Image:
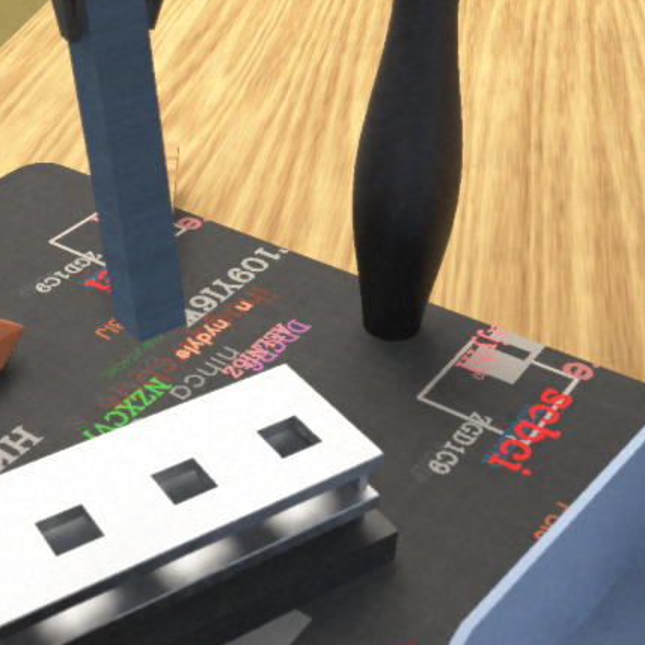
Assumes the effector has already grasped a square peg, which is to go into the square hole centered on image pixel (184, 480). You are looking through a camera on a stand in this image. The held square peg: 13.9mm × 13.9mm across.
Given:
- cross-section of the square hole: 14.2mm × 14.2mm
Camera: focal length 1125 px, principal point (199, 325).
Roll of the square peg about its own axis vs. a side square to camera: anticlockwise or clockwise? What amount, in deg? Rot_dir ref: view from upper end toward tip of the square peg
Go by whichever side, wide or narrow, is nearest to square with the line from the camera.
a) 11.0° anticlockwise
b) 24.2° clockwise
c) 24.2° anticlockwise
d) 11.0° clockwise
c
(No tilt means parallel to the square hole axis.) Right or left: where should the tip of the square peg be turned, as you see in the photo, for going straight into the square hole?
left
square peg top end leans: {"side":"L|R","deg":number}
{"side":"L","deg":5.0}
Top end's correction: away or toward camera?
toward
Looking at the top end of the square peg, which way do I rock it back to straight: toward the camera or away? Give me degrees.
Toward the camera, 2.2°
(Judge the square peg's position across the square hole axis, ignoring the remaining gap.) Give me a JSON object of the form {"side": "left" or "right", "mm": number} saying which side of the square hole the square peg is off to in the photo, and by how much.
{"side": "left", "mm": 7.3}
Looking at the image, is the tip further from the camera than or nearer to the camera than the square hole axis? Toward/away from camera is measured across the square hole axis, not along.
Further
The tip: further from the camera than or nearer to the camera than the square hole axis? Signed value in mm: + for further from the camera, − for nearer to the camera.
13.8
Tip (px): (150, 321)
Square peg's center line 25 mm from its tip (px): (138, 237)
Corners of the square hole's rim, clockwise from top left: (148, 474), (193, 456), (220, 486), (174, 506)
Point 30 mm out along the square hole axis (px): (181, 394)
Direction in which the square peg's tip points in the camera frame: [0.10, 0.83, 0.55]
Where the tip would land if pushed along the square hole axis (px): (156, 448)
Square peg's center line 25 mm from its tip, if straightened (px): (147, 238)
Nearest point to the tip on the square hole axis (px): (180, 352)
